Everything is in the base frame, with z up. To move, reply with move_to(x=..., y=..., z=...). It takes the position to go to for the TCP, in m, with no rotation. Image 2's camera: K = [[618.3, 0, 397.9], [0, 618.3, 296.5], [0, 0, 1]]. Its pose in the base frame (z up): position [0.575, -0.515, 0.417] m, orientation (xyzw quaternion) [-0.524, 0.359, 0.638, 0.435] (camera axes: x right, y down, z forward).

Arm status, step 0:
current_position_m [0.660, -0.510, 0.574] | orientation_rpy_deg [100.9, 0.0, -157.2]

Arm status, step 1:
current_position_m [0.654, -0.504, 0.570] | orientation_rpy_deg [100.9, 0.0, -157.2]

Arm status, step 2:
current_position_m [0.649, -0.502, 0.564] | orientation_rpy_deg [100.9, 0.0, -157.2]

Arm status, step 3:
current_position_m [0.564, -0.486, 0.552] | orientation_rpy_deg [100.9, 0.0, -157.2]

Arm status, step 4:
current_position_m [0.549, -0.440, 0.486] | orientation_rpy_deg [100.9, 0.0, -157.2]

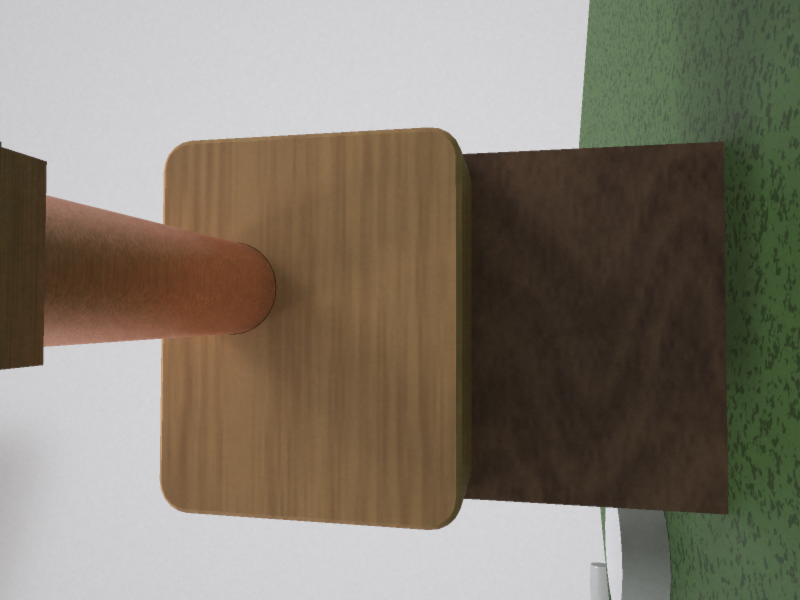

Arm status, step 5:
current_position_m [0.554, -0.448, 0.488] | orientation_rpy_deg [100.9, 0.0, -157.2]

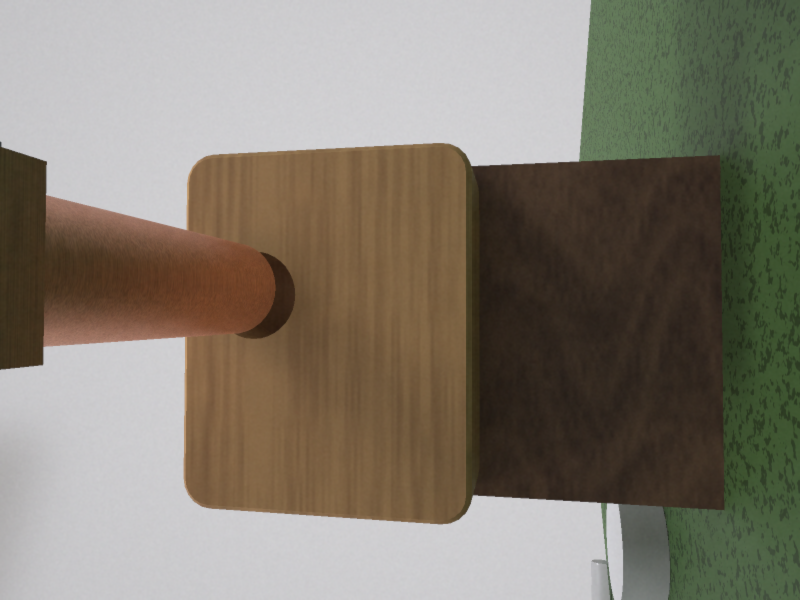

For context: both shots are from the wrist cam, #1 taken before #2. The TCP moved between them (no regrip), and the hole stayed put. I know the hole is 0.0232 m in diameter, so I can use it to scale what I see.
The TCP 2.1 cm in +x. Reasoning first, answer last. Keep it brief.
Now at [0.554, -0.448, 0.488]
Move by [0.021, 0.000, 0.000]
x: 0.554 + 0.021 = 0.575
y: -0.448 + 0.000 = -0.448
z: 0.488 + 0.000 = 0.488
Answer: move_to(x=0.575, y=-0.448, z=0.488)

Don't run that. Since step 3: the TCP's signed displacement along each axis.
[-0.010, 0.038, -0.064]

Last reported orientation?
[100.9, 0.0, -157.2]
